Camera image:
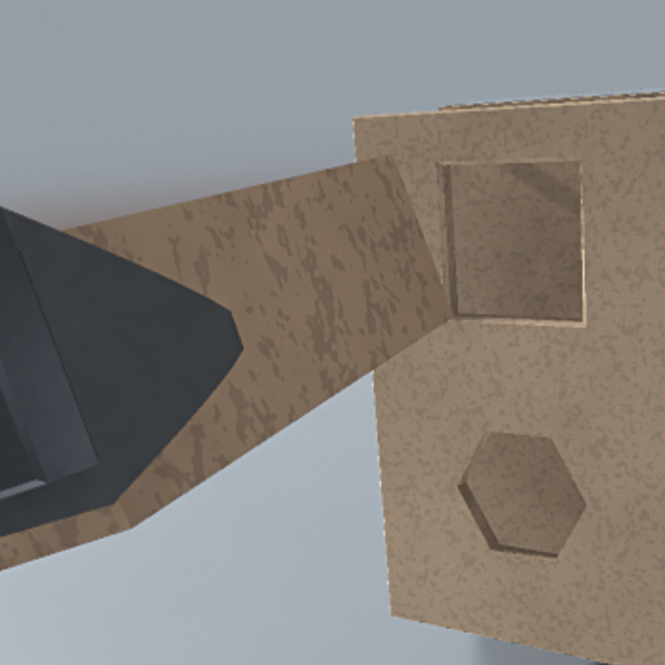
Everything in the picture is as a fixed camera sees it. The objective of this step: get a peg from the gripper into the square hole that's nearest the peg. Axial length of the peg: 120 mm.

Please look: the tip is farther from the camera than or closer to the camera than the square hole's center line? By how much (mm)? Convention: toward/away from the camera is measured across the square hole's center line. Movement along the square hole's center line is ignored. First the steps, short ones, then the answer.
Tip at (350, 265), square hole at (509, 243)
Gap along the axis ≈ 41.3 mm
Pushed straight in, it lands at (460, 236)
Its miss has a component of 45.6 px farther from the camera
Scale that way ≈ 3.91 px/mm
Offset = 45.6 / 3.91 = 11.7 mm
Answer: 11.7 mm farther
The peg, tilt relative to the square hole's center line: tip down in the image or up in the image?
Up
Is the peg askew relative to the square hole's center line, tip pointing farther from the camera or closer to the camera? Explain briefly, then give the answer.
Tip at (350, 265)
50 mm back along its center line: (237, 313)
If it were straight, that would be at (173, 312)
The difference has a component of 54.2 px closer to the camera
At about 4.34 px/mm, that's 54.2 / 4.34 = 12.5 mm
Its tail end leans asin(12.5 / 50) = 14° that way, so its tip points farther from the camera
Answer: Farther
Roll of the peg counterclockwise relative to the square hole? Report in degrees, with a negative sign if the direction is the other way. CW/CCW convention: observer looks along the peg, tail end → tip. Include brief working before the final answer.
Across its tip, its midline runs from (319, 185) to (381, 343)
Matched to the square hole, that would run from (343, 180) to (357, 347)
So it's rolled about 19° counterclockwise
Answer: 19
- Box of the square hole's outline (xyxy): [440, 161, 581, 323]
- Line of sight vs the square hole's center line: 31 deg
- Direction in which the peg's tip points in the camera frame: [0.35, -0.32, 0.88]
